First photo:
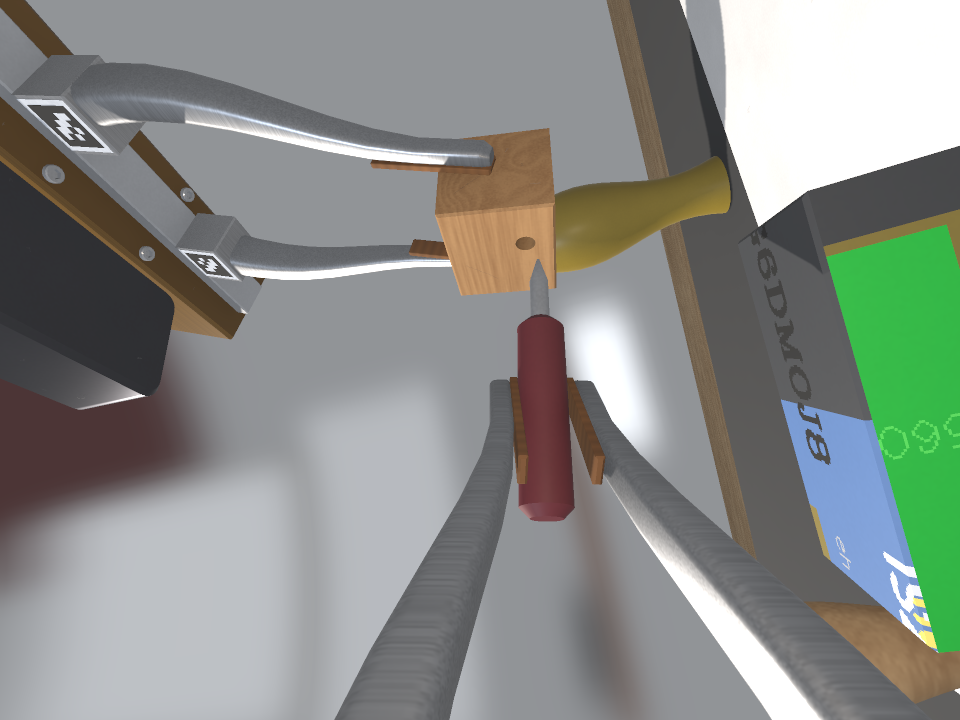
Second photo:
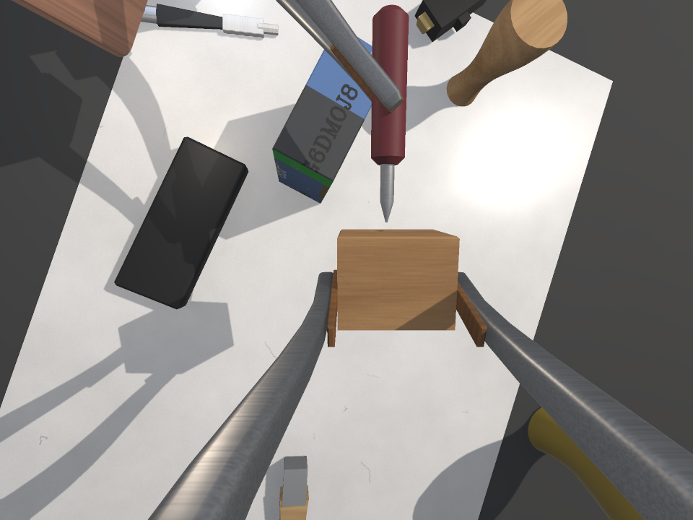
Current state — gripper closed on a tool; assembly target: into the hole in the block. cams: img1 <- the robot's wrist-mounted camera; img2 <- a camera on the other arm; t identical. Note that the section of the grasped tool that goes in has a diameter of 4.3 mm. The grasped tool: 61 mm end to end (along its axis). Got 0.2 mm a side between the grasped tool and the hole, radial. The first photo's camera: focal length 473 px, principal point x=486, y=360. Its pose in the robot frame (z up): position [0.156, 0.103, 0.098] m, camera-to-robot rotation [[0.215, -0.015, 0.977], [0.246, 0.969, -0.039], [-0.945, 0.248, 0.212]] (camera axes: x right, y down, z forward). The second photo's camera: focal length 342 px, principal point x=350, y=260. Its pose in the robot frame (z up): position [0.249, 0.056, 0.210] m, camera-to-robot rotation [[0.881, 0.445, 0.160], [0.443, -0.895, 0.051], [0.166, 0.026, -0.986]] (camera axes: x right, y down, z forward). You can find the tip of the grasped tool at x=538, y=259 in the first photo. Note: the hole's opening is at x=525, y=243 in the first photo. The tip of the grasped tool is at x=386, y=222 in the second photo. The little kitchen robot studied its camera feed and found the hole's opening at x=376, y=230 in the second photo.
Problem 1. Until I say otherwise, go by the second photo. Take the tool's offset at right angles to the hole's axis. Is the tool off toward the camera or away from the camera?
away from the camera
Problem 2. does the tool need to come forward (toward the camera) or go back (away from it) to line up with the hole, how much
forward, 3.0 mm
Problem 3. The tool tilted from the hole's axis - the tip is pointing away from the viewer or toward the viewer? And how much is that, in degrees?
Away, 1 degree
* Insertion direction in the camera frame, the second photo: [0.00, 0.99, 0.16]
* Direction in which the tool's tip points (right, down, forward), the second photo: [0.00, 0.98, 0.17]
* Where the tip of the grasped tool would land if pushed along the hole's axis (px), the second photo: x=386, y=230
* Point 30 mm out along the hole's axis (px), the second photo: x=377, y=130
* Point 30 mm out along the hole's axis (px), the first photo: x=529, y=353
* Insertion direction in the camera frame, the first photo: [0.01, -0.89, 0.46]
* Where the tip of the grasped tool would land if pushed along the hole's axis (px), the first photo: x=537, y=251
